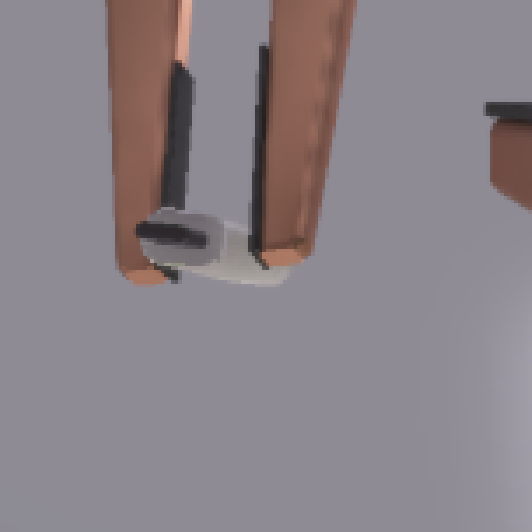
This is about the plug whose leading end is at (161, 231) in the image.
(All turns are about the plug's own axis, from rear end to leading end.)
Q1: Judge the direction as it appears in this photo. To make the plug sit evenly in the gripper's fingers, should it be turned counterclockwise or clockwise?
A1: Counterclockwise
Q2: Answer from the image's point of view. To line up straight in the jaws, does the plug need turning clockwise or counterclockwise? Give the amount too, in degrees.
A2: Counterclockwise, 14°
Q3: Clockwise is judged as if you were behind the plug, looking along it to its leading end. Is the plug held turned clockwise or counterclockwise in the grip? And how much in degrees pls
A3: Counterclockwise, 14°
